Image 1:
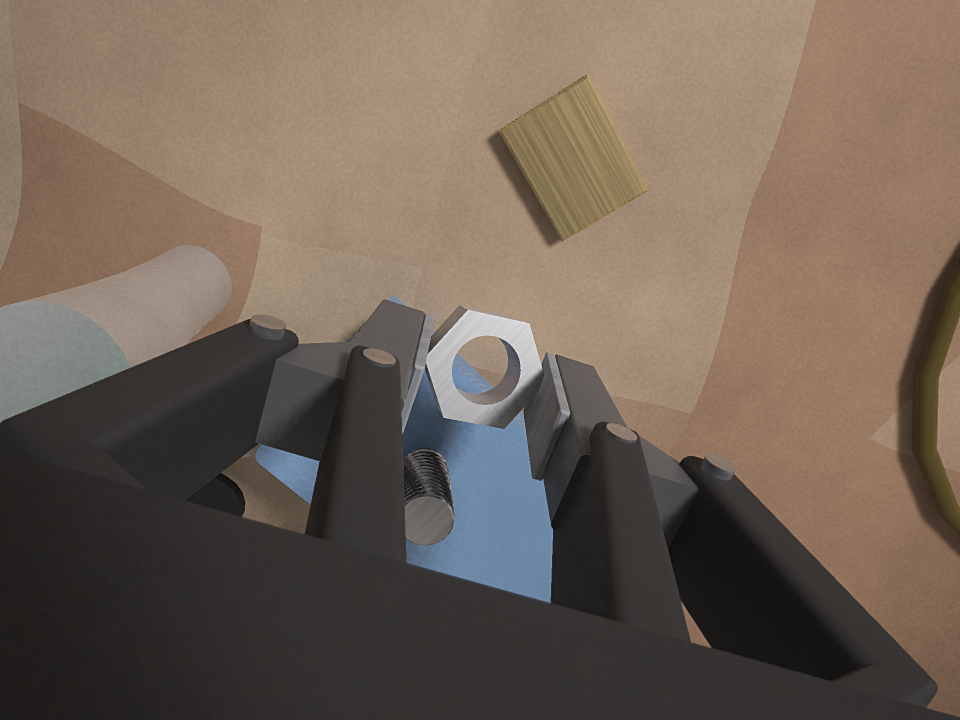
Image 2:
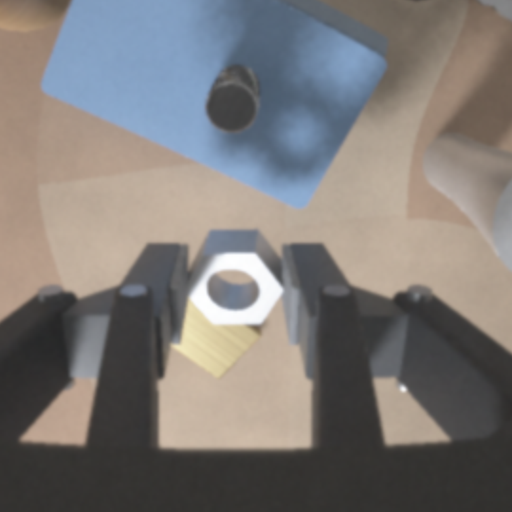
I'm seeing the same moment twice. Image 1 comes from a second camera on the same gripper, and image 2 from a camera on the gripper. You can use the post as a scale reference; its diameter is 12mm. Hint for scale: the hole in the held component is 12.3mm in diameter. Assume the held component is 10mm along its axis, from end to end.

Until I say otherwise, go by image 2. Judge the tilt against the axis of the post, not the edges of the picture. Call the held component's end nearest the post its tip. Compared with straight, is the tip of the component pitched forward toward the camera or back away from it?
The tip is pitched forward toward the camera.
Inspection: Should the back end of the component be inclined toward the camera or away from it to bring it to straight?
The back end should be inclined 8° toward the camera.
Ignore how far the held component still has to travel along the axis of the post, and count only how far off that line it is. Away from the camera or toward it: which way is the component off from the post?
away
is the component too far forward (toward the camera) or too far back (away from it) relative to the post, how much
too far back, 35 mm
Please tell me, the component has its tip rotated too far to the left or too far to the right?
Too far to the right.
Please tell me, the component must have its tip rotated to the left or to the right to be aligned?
To the left.
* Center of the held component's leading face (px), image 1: (476, 361)
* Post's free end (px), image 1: (426, 520)
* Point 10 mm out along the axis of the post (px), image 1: (427, 545)
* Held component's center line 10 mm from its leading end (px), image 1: (486, 370)
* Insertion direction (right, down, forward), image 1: [-0.09, -0.26, 0.96]
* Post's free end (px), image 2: (231, 107)
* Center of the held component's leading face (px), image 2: (237, 263)
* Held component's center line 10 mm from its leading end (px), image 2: (232, 289)
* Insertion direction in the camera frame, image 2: [0.05, -0.47, 0.88]
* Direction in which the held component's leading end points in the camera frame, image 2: [0.11, -0.59, 0.80]
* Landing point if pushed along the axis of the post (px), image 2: (238, 255)
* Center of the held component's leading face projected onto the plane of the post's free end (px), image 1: (474, 355)
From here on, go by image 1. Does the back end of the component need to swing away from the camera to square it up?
Yes
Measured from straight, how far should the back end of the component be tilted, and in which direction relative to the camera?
6°, away from the camera
